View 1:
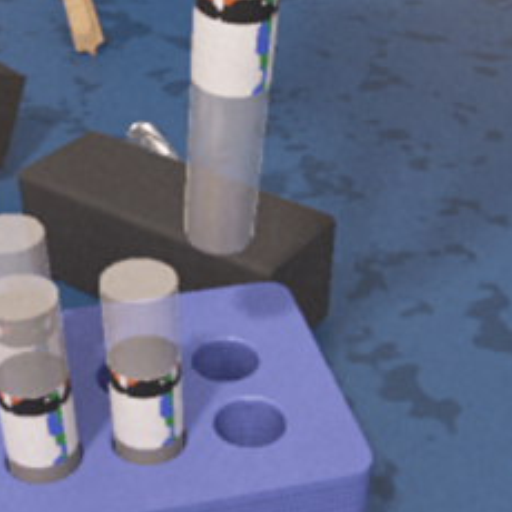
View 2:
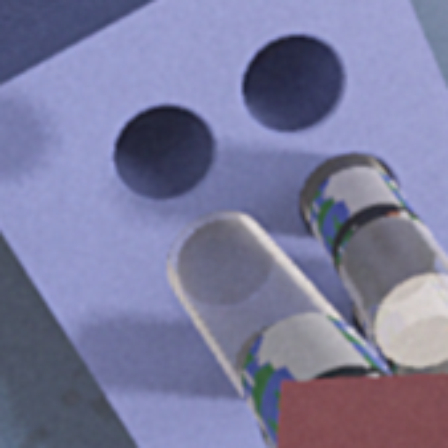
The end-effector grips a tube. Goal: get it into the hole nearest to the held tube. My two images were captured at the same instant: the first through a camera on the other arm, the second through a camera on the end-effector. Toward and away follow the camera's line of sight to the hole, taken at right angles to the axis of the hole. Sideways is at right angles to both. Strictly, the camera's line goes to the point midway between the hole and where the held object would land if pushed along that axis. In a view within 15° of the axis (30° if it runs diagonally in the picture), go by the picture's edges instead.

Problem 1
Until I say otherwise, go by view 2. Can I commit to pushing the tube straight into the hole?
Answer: No. Swing the tube's rear end 7° left and 3° away from the camera, pivoting on its tip. Shift the tube 0.8 mm left and 1.0 mm towards the camera. Then push it straight in.
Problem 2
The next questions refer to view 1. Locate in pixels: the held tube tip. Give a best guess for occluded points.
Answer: (218, 235)
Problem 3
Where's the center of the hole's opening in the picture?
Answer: (225, 358)
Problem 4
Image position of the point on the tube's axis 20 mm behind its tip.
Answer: (228, 100)
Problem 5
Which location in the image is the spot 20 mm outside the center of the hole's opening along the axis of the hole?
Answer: (225, 242)
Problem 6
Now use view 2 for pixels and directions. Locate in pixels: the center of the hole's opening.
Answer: (164, 154)
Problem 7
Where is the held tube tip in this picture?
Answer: (215, 257)
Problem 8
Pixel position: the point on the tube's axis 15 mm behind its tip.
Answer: (268, 327)
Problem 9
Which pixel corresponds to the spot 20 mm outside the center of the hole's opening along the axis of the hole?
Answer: (199, 242)
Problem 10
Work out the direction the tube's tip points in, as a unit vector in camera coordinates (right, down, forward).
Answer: [-0.21, -0.39, 0.90]
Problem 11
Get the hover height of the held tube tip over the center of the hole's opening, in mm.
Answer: 21.7
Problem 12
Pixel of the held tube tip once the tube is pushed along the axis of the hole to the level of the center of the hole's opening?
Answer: (175, 160)
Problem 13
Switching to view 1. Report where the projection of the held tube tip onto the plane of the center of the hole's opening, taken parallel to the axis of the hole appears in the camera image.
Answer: (219, 362)
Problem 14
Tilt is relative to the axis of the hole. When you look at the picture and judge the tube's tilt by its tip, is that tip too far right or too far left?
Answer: The tip is too far left.
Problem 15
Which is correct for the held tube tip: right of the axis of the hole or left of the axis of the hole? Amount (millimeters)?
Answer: 0.9 mm left
